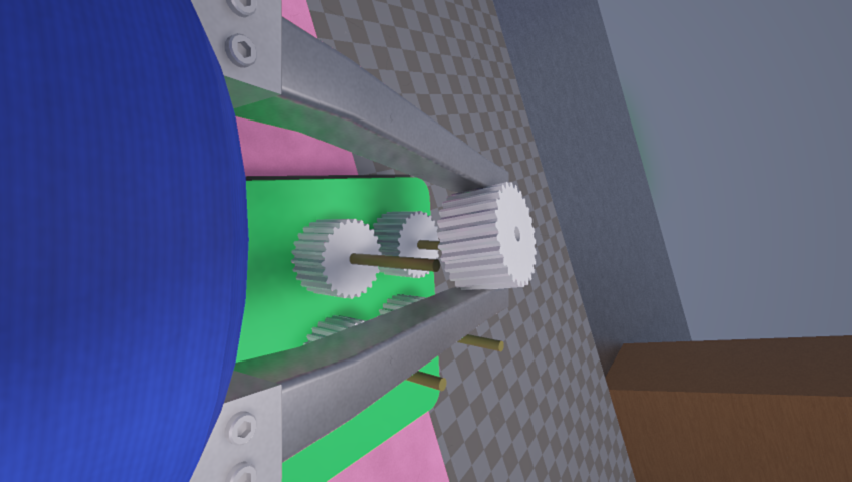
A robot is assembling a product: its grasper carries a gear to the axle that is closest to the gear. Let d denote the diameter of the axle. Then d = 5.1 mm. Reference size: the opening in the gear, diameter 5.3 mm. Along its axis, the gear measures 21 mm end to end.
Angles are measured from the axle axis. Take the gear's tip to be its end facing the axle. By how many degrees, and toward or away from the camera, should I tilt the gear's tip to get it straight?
5.5 degrees, away from the camera.

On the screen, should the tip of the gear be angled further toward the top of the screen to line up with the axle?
Yes

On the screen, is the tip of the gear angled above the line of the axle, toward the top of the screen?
No

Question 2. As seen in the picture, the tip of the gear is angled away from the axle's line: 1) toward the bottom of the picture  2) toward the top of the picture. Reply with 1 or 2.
1

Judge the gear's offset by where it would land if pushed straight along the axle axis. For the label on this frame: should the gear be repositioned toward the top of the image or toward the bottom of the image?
Bottom

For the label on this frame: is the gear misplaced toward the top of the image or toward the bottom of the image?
Top

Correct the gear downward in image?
Yes
